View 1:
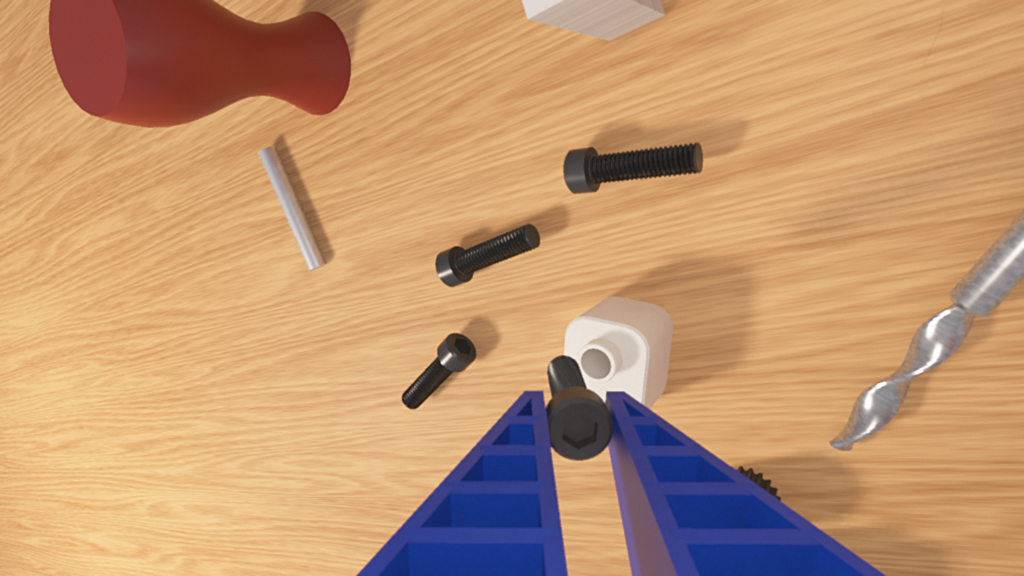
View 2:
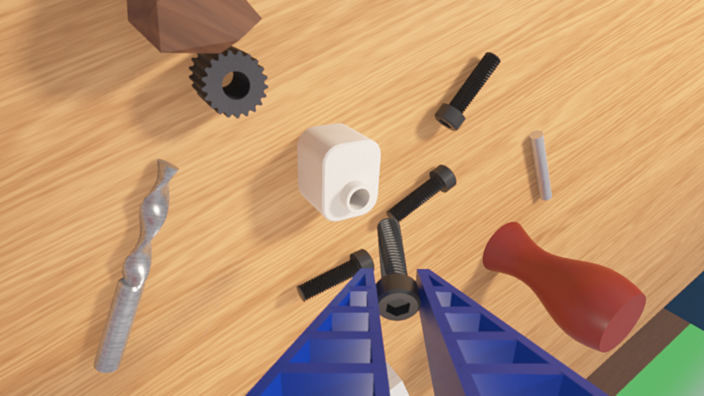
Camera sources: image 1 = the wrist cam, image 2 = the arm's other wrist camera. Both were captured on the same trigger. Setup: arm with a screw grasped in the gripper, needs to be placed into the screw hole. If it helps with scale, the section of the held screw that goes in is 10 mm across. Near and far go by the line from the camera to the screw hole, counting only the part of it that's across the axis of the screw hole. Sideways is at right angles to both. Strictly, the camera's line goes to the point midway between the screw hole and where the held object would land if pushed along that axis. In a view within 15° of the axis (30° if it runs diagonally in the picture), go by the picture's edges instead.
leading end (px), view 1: (563, 370)
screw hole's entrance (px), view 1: (595, 363)
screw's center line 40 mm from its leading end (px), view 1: (577, 423)
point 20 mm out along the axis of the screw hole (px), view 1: (569, 386)
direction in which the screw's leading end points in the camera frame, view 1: [0.00, -0.18, 0.98]
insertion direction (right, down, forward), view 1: [0.50, -0.24, 0.83]
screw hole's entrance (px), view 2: (359, 199)
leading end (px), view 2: (388, 226)
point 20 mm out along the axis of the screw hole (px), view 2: (384, 219)
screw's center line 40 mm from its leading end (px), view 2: (396, 298)
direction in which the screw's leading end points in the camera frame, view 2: [0.00, -0.56, 0.83]
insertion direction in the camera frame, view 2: [-0.50, -0.41, 0.76]
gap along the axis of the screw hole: 19.4 mm
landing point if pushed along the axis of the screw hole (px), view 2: (364, 206)
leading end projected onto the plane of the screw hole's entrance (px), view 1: (589, 349)

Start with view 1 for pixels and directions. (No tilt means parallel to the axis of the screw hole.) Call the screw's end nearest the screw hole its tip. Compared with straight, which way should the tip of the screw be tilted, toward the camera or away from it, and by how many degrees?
Toward the camera, 25°

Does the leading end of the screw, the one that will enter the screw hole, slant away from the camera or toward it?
away

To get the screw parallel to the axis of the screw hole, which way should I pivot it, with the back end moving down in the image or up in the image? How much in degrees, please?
up, 18°

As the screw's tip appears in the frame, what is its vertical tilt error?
Tip tilted up

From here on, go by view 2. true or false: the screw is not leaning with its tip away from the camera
false

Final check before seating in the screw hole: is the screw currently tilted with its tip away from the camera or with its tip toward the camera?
It is tilted with its tip 18° away from the camera.
